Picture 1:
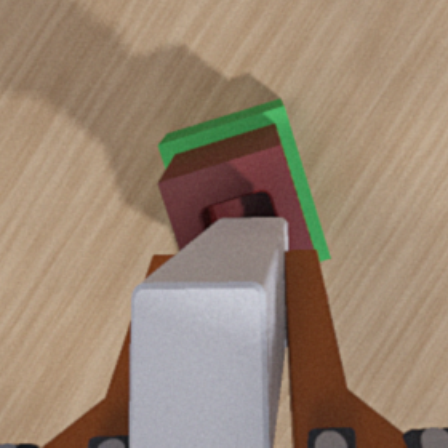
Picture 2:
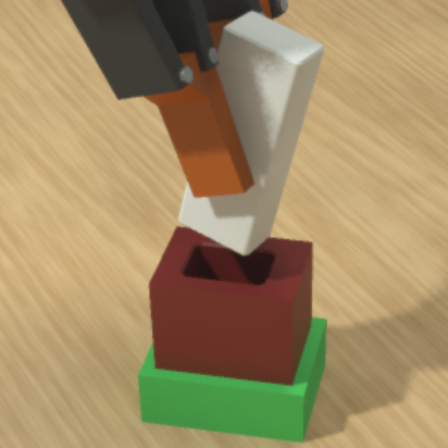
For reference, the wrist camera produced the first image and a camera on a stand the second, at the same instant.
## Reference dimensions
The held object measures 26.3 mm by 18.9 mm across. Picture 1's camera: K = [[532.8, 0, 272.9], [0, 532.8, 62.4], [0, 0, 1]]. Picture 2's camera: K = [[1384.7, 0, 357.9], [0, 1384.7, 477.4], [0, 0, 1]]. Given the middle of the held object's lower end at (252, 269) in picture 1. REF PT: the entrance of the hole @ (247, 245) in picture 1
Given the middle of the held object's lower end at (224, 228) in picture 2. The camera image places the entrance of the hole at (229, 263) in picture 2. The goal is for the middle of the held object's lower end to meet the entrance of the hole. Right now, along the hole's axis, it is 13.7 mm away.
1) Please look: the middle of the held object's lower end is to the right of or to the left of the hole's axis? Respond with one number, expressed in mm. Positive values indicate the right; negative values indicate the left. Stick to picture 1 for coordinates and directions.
+1.3

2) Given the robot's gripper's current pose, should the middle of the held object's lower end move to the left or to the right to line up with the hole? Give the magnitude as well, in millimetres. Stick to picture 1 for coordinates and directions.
1.3 mm left

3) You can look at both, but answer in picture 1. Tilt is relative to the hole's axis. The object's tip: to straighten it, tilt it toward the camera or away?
Toward, by 13°.

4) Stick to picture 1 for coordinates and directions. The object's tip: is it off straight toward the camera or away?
Away, by 13°.

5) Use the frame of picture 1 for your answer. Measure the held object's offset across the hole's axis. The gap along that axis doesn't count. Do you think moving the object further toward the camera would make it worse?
No

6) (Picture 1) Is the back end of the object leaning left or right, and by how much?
Left, 6°

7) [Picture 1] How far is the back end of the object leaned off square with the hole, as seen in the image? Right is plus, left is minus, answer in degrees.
-6°

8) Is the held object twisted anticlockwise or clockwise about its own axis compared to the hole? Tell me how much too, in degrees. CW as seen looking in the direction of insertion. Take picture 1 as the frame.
15° clockwise
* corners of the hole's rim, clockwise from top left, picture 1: (199, 211), (267, 189), (295, 279), (228, 300)
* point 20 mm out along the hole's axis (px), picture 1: (247, 278)
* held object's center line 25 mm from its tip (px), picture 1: (239, 296)
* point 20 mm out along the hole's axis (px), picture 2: (227, 210)
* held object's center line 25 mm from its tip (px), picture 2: (241, 162)
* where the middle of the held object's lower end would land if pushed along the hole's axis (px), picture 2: (225, 264)
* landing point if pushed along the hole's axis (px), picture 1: (252, 247)

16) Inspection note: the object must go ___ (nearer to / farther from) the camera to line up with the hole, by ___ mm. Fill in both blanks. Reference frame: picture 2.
Farther from, 0.8 mm

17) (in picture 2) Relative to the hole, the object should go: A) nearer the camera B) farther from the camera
B
